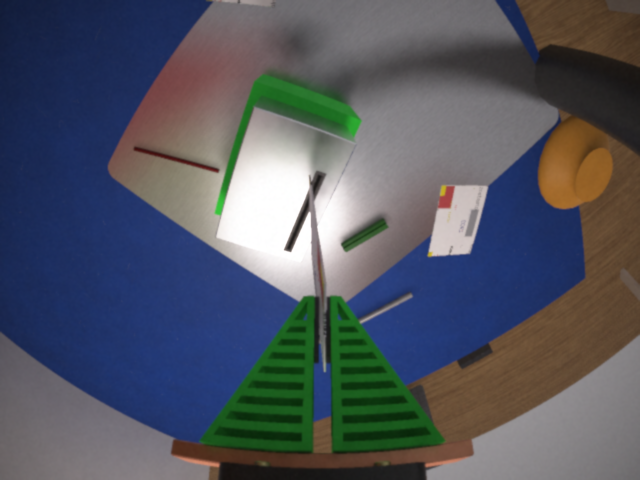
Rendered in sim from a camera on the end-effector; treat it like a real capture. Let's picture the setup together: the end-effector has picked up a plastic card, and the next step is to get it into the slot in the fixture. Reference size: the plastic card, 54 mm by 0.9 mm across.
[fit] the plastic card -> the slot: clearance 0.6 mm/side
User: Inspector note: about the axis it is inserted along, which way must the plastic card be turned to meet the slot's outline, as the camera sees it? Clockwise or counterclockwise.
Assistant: clockwise
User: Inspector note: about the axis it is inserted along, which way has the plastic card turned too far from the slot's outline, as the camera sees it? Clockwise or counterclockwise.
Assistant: counterclockwise
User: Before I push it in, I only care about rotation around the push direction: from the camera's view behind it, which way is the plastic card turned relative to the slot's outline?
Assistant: Counterclockwise
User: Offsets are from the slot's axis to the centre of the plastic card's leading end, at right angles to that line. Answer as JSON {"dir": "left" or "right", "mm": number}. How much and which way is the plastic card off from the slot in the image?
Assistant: {"dir": "right", "mm": 4}
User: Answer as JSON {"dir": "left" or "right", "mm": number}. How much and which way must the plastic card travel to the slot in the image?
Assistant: {"dir": "left", "mm": 4}
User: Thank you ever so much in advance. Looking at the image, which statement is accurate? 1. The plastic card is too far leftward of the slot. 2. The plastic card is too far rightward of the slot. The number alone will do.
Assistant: 2
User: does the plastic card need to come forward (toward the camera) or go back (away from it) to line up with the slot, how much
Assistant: back, 2 mm
